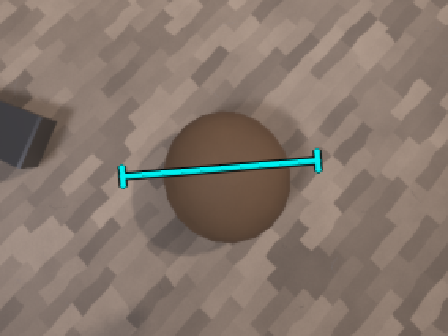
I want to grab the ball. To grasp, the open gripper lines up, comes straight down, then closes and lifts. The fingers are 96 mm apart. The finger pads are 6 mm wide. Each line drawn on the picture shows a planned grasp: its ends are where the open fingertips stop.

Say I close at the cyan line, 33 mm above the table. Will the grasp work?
Yes.
